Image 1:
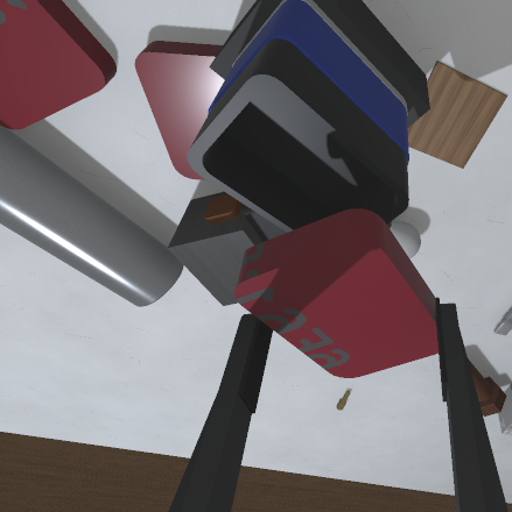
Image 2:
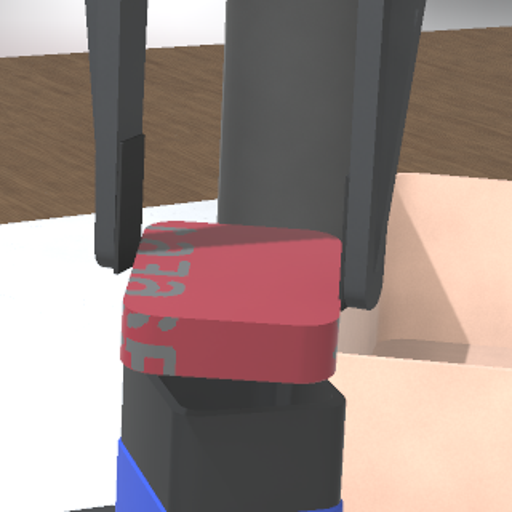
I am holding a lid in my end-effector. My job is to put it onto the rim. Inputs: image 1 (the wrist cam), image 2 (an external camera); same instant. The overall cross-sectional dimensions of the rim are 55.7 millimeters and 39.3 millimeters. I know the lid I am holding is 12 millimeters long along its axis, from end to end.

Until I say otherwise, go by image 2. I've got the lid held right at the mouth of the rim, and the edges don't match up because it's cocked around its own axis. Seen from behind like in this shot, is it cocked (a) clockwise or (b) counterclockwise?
a

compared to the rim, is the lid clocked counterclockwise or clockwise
clockwise

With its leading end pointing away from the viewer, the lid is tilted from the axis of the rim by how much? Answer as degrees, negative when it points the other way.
+4

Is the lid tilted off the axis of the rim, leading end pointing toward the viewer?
No

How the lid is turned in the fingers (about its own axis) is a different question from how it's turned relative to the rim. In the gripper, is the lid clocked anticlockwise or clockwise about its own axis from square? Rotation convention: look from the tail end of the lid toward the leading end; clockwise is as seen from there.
Anticlockwise

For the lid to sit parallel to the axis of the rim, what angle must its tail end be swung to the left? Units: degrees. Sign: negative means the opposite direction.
+1

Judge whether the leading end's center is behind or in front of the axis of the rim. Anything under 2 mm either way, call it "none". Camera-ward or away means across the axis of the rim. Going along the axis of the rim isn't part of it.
In front

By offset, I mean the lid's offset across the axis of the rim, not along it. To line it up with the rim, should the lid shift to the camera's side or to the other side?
the other side
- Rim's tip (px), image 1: [305, 183]
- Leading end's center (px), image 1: [353, 290]
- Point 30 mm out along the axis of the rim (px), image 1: [290, 252]
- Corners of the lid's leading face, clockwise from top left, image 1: [229, 254], [370, 199], [450, 318], [342, 352]
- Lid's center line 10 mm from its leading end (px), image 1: [353, 316]
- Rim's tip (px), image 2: [231, 370]
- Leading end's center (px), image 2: [234, 325]
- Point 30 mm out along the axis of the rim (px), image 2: [237, 243]
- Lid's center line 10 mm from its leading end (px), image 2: [237, 280]
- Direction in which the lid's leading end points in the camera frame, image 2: [-0.09, 0.96, 0.26]
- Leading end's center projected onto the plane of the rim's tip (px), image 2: [230, 414]
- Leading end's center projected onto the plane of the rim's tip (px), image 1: [356, 247]

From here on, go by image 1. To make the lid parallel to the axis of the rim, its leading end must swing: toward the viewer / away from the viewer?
Away
